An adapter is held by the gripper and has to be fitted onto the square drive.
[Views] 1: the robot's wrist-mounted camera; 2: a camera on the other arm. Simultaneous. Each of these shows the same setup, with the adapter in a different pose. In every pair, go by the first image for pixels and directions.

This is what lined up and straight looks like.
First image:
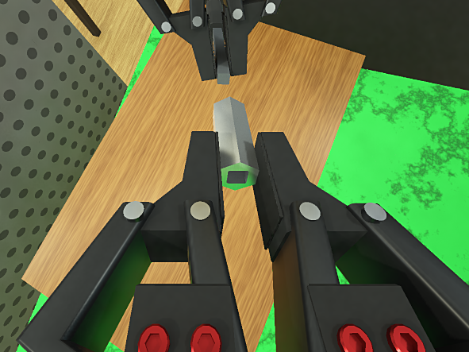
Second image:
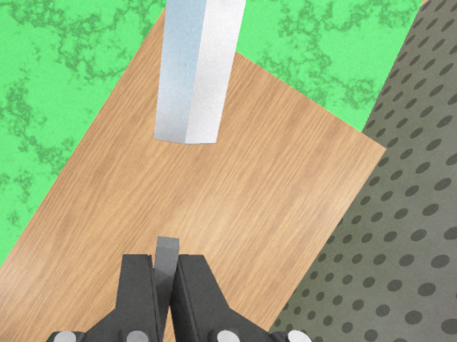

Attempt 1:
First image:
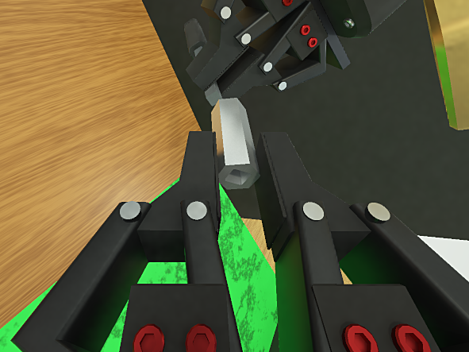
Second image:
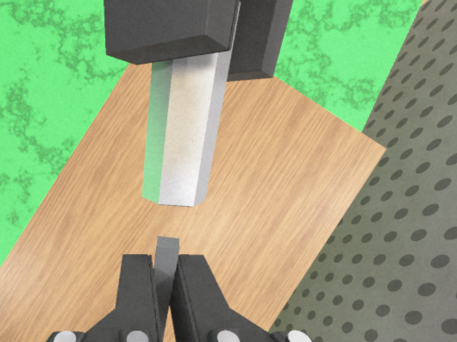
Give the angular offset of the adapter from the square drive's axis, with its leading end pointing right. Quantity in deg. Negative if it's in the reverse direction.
7
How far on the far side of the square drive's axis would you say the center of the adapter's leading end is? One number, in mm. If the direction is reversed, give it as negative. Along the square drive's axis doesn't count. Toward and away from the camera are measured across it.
0
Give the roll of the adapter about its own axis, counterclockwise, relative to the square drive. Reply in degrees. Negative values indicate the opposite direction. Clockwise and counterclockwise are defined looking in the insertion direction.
34
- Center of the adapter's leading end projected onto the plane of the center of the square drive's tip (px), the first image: [222, 94]
